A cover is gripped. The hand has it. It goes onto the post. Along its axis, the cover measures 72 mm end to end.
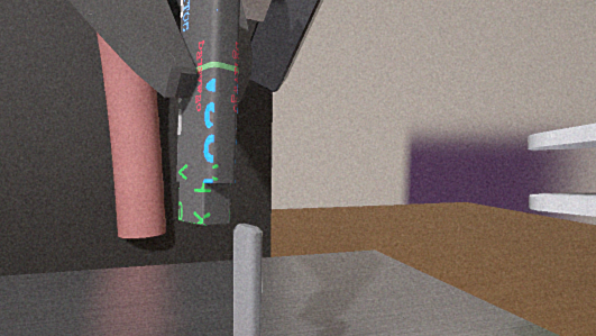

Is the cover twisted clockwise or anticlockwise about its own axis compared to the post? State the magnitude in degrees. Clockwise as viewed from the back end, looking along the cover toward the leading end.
anticlockwise, 1°

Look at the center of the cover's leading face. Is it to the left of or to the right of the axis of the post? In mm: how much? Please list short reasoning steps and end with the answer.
Leading end at (203, 221), post at (247, 225)
Gap along the axis ≈ 0.8 mm
Pushed straight on, it lands at (203, 224)
Its miss has a component of 44.2 px to the left
Scale that way ≈ 3.43 px/mm
Offset = 44.2 / 3.43 = 12.9 mm
Answer: left, 12.9 mm

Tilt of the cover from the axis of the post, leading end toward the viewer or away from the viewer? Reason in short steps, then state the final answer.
If it were straight, the cover would be seen about 79° from end-on
It's seen about 84° from end-on
Its back end leans 84 - 79 = 5° away from the viewer, so its leading end points toward the viewer
Answer: toward

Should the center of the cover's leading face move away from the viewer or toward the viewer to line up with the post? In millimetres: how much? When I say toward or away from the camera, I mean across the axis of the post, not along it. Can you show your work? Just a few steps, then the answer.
Leading end at (203, 221), post at (247, 225)
Gap along the axis ≈ 0.8 mm
Pushed straight on, it lands at (203, 224)
Its miss has a component of 1.3 px away from the viewer
Scale that way ≈ 0.7 px/mm
Offset = 1.3 / 0.7 = 1.9 mm
Answer: toward, 1.9 mm

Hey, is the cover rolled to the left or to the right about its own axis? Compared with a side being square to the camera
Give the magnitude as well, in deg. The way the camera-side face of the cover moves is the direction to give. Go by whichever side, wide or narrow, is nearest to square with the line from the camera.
right, 32°

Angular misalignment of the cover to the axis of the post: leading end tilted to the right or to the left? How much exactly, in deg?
left, 2°

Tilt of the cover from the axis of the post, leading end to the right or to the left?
left

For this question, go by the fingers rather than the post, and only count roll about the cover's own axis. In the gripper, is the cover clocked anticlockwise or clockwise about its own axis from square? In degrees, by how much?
anticlockwise, 9°

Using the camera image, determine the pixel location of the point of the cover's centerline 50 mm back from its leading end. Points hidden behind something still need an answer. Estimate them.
(208, 50)

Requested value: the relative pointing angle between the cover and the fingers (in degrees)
44°

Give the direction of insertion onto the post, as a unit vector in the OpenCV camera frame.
[-0.01, 0.99, 0.10]

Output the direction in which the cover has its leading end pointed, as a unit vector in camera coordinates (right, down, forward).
[-0.03, 1.00, 0.02]

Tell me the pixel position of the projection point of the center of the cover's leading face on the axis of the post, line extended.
(247, 222)

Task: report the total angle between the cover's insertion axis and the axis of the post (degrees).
5°
